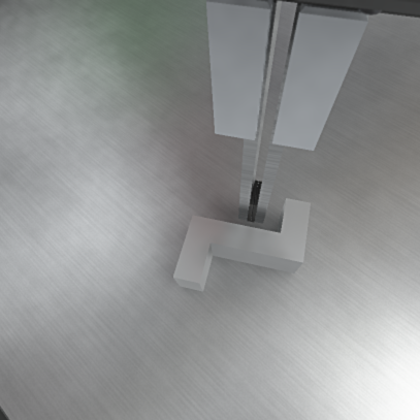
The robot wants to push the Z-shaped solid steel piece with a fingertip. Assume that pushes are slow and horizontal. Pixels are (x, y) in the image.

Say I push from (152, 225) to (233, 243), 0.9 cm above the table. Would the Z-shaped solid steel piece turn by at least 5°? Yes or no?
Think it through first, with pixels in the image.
In the image, it goes mostly right.
The center of mass is at (244, 244).
The push's line passes through the center of mass.
Pushing right, through the center of mass, slides it with almost no turn.
Answer: No
